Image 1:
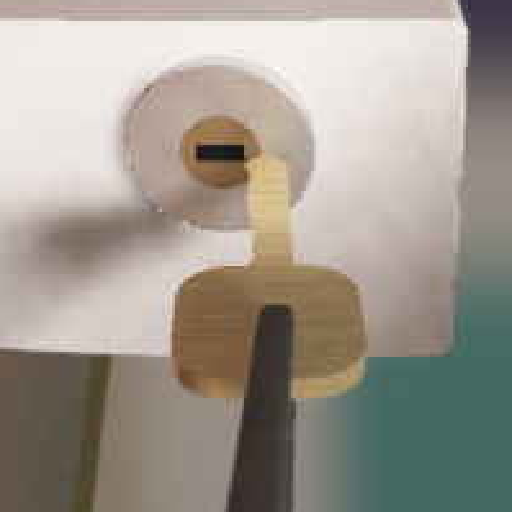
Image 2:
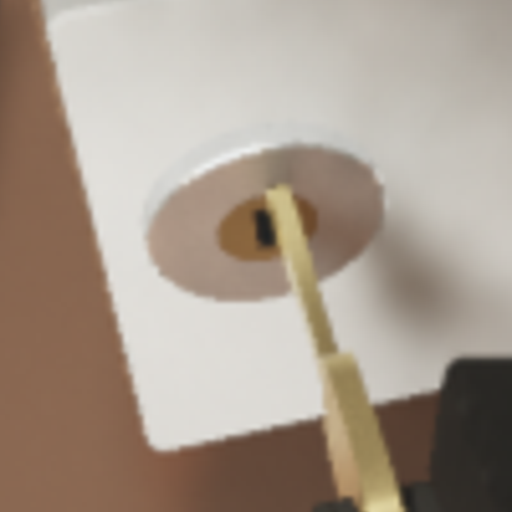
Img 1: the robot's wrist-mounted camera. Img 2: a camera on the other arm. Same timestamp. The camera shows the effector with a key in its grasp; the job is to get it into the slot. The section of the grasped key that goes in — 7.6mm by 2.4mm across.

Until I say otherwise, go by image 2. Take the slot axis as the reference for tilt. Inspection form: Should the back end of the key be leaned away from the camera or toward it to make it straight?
The back end should be leaned 3° away from the camera.
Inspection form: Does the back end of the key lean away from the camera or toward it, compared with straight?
The back end leans 3° toward the camera.
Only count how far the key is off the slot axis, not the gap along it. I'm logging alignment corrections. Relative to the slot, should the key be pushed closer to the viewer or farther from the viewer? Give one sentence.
It should be pushed farther from the viewer.
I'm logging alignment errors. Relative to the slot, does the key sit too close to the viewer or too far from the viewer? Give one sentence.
It sits too close to the viewer.
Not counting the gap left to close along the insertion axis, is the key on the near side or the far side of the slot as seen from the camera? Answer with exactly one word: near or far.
near
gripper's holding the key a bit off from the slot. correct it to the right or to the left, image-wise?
to the left
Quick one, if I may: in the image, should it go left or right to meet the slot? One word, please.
left
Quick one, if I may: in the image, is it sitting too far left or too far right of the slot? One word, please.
right
